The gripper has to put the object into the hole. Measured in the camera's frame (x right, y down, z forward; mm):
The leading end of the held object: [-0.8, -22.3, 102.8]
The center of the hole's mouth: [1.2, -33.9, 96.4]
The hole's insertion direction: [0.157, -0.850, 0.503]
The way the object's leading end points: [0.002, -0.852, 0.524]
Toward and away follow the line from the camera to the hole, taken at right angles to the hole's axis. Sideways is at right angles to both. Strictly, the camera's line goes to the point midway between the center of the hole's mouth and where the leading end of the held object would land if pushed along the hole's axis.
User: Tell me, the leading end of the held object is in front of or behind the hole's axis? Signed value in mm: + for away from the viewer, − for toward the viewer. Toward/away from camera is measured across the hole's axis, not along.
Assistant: 11.4

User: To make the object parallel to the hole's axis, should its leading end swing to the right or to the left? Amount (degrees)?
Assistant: Right, 9°

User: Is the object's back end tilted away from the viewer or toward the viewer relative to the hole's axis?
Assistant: Toward
